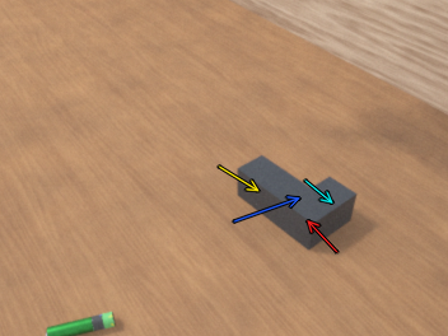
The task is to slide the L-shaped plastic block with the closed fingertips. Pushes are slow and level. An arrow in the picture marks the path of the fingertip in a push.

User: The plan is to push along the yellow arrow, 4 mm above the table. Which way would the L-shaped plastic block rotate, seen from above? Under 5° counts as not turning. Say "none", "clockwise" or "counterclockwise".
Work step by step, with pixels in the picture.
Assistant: The push goes from (219, 166) to (257, 190).
In the picture, it goes mostly right.
The center of mass is at (293, 201). Projected to the push's height, it's at (292, 210).
The push's line passes through the center of mass.
Pushing right, through the center of mass, slides it with almost no turn.
Answer: none
